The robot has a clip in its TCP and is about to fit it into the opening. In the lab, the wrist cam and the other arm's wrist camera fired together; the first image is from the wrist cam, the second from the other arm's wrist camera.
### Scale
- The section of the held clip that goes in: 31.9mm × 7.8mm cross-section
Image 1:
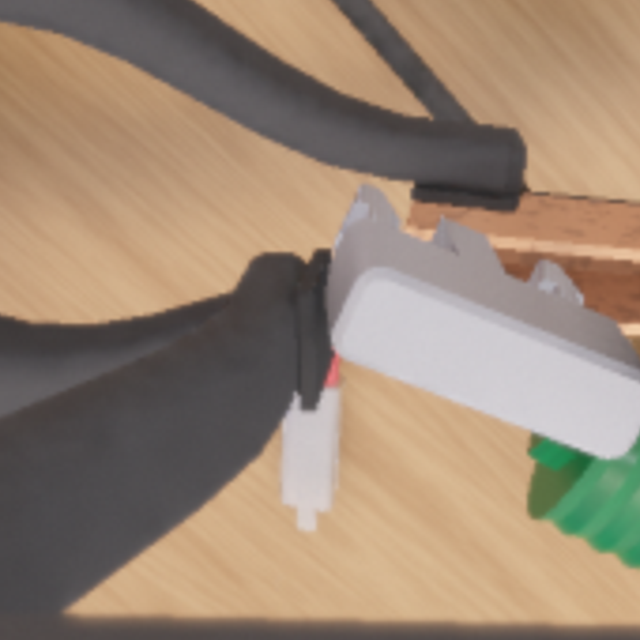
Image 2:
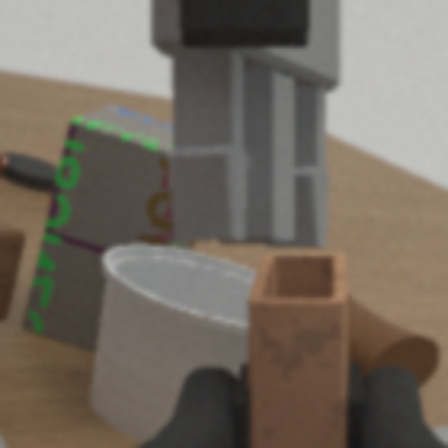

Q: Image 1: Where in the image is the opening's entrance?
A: (534, 283)

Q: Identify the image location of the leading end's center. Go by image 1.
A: (450, 251)

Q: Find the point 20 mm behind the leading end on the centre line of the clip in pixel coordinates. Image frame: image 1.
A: (474, 305)

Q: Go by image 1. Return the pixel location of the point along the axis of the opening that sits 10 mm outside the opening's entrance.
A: (534, 308)

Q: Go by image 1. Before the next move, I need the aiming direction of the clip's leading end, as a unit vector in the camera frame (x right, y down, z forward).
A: [-0.19, -0.36, 0.91]

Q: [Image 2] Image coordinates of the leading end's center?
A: (255, 244)

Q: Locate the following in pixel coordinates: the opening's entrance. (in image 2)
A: (301, 275)

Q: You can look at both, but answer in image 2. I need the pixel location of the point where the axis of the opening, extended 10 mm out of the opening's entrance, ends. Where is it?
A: (300, 199)

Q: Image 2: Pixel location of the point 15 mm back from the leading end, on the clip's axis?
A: (254, 121)

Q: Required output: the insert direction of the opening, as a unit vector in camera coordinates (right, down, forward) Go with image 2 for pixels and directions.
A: [0.00, 0.96, 0.26]

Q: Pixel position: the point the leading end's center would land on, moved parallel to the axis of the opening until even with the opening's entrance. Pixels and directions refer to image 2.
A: (256, 291)

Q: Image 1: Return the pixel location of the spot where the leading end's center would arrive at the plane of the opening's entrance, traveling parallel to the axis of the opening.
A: (453, 237)

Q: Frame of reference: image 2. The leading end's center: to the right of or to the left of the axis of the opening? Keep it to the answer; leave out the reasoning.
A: Left

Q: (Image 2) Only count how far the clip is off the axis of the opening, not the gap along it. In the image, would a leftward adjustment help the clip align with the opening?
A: No

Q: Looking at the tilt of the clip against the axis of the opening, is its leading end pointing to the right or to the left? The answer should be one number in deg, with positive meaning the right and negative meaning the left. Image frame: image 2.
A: 0

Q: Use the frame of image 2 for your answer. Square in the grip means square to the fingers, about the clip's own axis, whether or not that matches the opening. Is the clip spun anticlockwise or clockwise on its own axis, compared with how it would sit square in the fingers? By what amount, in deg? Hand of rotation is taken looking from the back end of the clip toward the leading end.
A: 26 degrees clockwise

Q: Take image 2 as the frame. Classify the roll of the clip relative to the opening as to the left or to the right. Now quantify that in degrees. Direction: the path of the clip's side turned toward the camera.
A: 21 degrees left

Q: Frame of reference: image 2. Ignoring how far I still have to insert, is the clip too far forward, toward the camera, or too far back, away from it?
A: It's too far forward.

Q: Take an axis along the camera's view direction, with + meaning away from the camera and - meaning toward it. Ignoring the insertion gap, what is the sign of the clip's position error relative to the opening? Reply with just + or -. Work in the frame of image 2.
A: -

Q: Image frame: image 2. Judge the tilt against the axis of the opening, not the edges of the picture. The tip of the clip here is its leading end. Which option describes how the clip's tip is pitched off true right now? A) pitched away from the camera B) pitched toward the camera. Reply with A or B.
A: B

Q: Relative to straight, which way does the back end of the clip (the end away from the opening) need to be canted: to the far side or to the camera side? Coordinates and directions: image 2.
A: Camera side

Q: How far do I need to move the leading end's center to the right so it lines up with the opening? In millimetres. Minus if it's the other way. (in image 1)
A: 11

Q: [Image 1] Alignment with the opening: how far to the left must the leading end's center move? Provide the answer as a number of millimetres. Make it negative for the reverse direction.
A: -11
